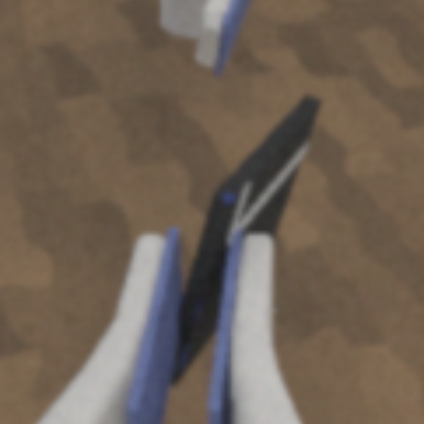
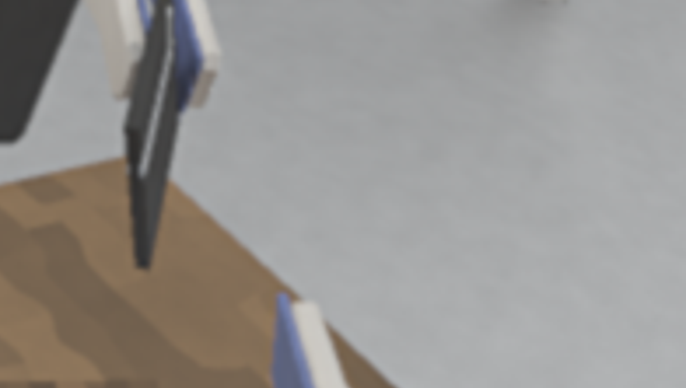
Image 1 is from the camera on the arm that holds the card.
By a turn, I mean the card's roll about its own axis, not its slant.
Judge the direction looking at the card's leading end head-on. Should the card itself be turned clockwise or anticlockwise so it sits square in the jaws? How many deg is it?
Clockwise, 18 degrees
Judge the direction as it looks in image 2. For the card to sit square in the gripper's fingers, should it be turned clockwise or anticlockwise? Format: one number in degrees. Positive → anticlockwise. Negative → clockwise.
-18
